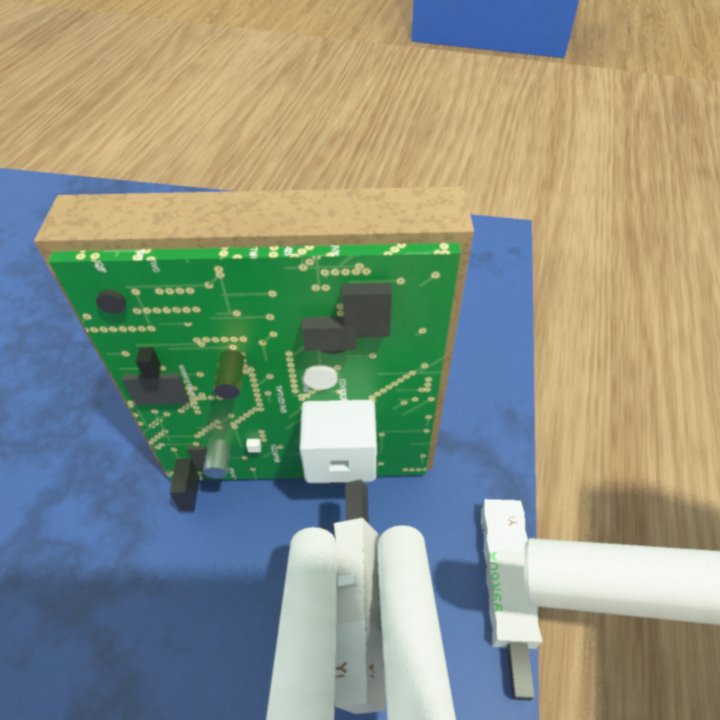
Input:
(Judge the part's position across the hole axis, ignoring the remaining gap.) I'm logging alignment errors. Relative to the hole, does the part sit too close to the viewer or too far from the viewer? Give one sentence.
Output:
It sits too far from the viewer.
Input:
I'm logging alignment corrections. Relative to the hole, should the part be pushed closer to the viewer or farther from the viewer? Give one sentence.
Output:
It should be pushed closer to the viewer.
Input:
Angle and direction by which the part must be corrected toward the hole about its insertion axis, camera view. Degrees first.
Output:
22° clockwise
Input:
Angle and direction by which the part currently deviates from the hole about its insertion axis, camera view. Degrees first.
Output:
22° counterclockwise
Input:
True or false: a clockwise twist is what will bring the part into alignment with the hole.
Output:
True
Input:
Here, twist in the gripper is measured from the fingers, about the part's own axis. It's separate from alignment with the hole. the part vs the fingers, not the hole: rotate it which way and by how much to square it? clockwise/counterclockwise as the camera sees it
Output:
clockwise, 22°
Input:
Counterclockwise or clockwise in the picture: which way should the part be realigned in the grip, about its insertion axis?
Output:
clockwise
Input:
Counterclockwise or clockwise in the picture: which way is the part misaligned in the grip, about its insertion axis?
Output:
counterclockwise
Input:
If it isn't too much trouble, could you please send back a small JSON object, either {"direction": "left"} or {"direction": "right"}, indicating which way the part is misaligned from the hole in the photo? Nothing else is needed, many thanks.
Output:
{"direction": "right"}
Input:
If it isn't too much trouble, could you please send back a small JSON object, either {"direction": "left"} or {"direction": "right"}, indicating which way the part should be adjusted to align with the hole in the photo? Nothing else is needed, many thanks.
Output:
{"direction": "left"}
